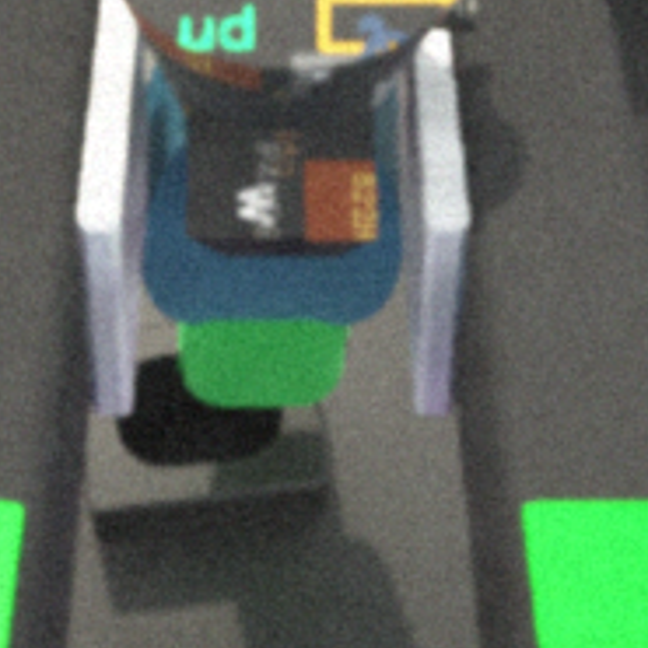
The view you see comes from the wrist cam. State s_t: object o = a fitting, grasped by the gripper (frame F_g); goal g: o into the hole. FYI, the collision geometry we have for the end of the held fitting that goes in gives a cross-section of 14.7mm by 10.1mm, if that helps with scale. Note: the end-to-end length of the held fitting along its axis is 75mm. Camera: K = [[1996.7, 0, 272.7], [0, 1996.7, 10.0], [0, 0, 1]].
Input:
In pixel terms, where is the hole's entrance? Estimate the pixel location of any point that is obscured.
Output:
(199, 406)
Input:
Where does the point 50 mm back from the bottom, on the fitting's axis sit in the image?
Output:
(276, 102)
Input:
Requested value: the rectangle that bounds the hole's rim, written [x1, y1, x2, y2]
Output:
[114, 346, 284, 468]
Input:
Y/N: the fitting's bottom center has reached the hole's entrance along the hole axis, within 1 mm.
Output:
no
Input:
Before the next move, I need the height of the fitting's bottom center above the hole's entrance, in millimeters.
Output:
9.7 mm
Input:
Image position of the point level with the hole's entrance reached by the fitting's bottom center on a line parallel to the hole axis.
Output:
(262, 396)
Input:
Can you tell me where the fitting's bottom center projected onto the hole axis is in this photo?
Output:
(195, 365)
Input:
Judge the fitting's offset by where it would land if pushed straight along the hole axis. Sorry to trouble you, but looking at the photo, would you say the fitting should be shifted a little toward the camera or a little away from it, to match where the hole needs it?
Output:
toward
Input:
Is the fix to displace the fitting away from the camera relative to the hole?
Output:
No
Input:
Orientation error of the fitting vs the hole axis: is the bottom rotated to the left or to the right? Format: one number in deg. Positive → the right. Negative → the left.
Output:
-1
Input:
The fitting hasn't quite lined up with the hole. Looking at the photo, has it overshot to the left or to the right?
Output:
It has overshot to the right.
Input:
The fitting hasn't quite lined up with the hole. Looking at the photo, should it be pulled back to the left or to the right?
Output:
It should be pulled back to the left.
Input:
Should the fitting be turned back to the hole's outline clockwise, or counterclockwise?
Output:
counterclockwise
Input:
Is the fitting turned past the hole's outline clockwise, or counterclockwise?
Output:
clockwise
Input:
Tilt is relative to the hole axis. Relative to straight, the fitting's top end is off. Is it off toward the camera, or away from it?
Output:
toward
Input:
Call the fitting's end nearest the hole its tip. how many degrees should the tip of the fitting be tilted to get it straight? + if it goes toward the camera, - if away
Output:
+3°
